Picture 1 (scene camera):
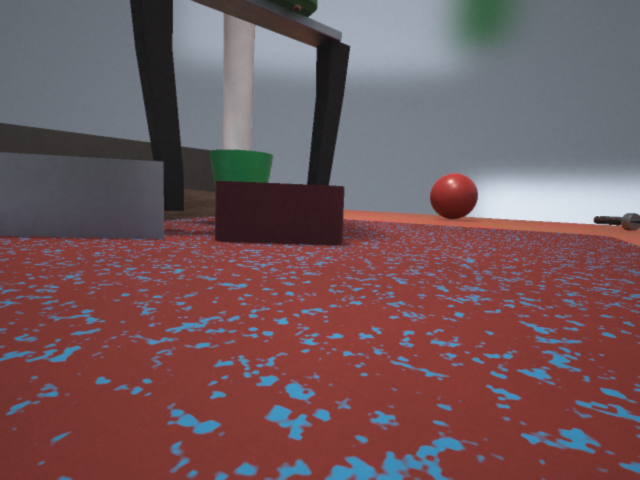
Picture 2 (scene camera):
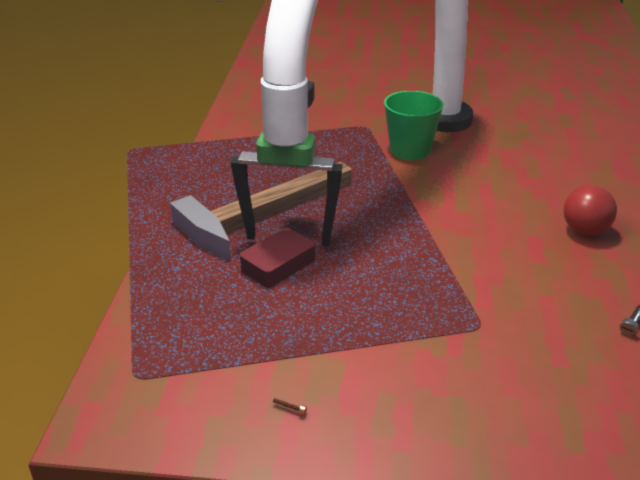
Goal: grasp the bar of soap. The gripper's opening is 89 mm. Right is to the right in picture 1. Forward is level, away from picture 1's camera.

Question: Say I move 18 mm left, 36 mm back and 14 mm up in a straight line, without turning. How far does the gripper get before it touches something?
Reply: About 20 mm
